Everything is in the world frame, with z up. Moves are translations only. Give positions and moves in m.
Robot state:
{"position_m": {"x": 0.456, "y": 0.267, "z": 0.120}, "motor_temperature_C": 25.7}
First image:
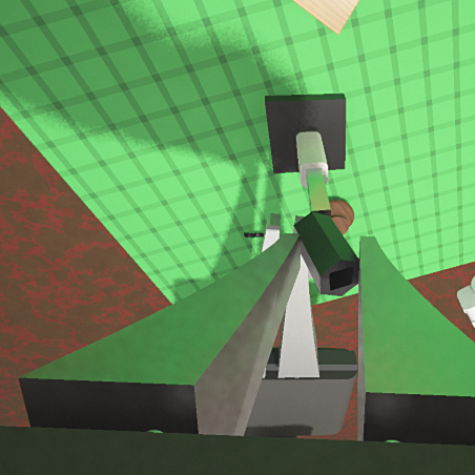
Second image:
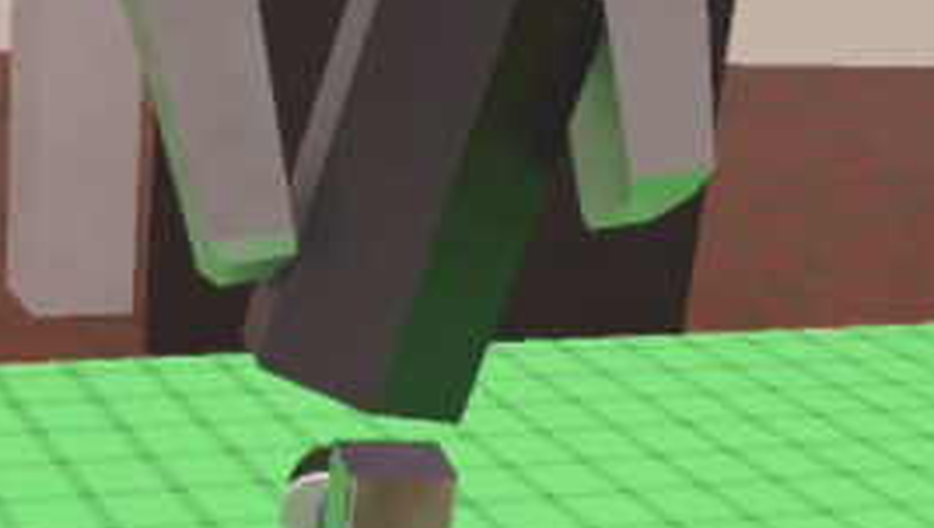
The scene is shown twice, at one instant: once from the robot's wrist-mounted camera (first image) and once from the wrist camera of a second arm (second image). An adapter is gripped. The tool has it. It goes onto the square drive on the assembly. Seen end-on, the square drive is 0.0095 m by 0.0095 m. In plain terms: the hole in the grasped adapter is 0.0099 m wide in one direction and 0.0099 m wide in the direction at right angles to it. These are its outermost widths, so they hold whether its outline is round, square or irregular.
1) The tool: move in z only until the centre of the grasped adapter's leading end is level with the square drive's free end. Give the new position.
{"x": 0.456, "y": 0.267, "z": 0.113}
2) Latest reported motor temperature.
25.7 C
